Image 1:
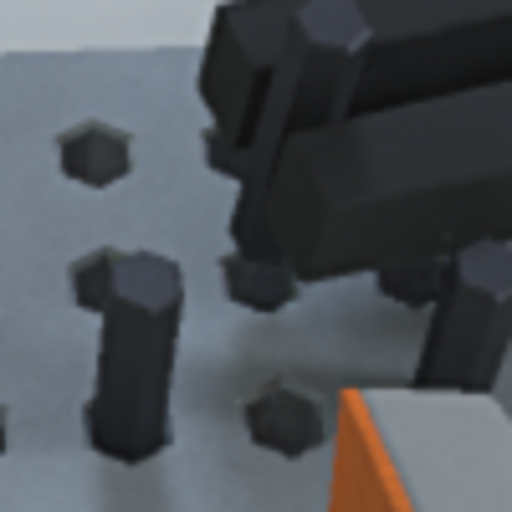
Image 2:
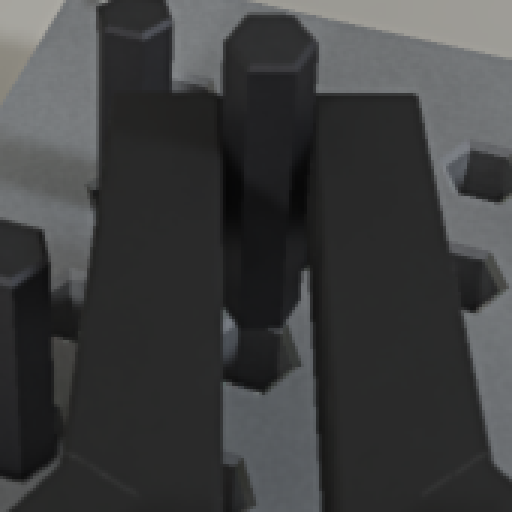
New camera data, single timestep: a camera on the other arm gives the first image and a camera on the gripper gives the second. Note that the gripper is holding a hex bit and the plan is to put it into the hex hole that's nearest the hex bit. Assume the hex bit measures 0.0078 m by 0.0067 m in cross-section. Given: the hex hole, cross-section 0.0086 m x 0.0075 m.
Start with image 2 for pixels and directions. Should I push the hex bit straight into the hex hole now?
Not yet. Tilt the hex bit's back end 4° away from the camera, pivoting on its tip. Roll it 17° clockwise, as seen from its back end. Shift the hex bit 0.6 mm toward the camera. Then push it straight in.
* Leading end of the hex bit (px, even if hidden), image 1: (263, 239)
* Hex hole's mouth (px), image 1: (263, 278)
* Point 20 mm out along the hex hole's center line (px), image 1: (286, 159)
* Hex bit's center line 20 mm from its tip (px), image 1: (302, 118)
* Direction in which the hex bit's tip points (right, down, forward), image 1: [-0.08, 0.58, 0.81]
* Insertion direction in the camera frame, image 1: [-0.01, 0.60, 0.80]
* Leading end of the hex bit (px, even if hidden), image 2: (259, 303)
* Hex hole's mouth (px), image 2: (250, 351)
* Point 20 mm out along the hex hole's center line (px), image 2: (263, 206)
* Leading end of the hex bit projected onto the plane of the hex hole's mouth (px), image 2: (254, 347)
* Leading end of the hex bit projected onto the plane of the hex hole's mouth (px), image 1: (256, 276)
